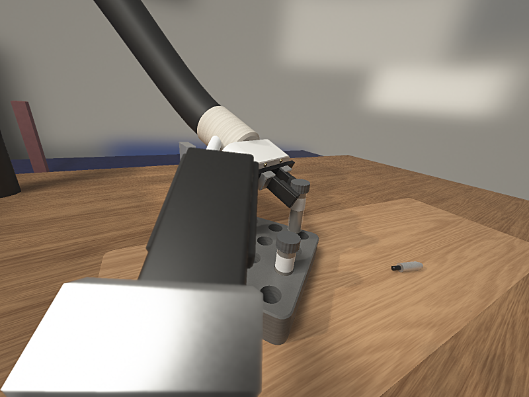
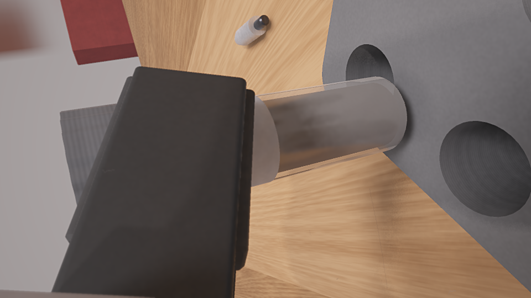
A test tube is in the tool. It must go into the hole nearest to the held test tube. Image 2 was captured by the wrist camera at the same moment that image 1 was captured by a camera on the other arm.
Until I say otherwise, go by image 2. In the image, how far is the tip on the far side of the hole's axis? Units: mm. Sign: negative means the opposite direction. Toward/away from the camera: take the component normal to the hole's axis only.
-6.3
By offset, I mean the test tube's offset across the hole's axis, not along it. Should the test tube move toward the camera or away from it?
away
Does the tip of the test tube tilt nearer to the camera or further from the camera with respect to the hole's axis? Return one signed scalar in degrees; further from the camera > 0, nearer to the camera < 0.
3
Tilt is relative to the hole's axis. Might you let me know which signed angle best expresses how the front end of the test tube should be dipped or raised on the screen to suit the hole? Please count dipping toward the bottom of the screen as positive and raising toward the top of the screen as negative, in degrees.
-2°
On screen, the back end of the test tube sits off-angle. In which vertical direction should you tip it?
Down
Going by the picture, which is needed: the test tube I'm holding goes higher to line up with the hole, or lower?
higher
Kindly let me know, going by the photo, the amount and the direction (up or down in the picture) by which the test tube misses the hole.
Down, 8.0 mm
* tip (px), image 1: [294, 230]
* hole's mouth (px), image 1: [301, 235]
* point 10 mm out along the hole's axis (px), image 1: [302, 228]
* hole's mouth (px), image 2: [367, 81]
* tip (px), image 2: [380, 113]
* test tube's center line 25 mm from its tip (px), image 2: [285, 133]
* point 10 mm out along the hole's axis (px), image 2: [333, 89]
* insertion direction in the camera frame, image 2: [0.90, -0.24, 0.35]
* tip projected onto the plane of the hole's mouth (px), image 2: [391, 110]
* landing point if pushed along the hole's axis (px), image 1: [293, 232]
